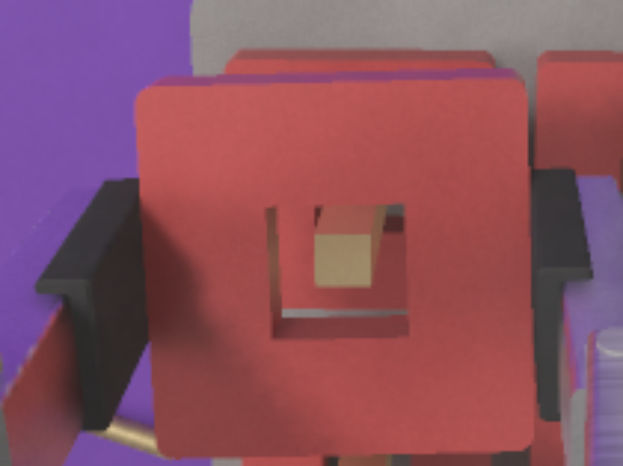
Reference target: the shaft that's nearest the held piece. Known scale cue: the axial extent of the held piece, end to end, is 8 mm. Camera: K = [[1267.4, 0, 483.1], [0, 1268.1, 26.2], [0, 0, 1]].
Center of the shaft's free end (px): [342, 260]
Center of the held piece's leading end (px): [344, 253]
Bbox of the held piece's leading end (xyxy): [150, 66, 532, 431]
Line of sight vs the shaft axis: 26°
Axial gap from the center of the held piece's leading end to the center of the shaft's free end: 33.3 mm
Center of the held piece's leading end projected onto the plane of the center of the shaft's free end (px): [367, 167]
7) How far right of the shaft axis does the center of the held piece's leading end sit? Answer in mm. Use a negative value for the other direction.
0.0
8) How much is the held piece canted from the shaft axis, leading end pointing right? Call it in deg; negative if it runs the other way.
+2
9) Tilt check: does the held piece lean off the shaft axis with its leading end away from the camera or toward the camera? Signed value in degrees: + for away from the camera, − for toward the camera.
+7
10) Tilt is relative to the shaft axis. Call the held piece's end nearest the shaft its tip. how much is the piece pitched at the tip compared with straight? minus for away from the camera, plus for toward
-7°
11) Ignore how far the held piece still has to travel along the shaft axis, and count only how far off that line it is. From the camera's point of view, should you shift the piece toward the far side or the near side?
The far side
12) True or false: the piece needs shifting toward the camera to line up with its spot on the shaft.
False
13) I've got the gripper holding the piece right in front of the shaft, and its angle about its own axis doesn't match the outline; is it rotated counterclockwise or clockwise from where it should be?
It's rotated 2° counterclockwise from where it should be.
